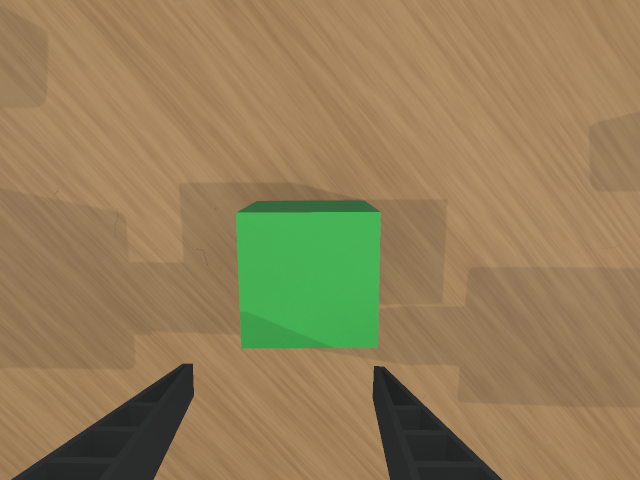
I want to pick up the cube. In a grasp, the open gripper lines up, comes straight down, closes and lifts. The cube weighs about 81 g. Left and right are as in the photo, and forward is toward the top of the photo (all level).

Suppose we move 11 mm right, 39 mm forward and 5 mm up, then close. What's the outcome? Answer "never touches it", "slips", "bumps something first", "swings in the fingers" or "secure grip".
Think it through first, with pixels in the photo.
Open fingertips: [217, 271] and [413, 275]
Their height above the table: 48 mm
Way in: clear.
Between the pads: nothing. They close 3 mm short of it.
Answer: never touches it
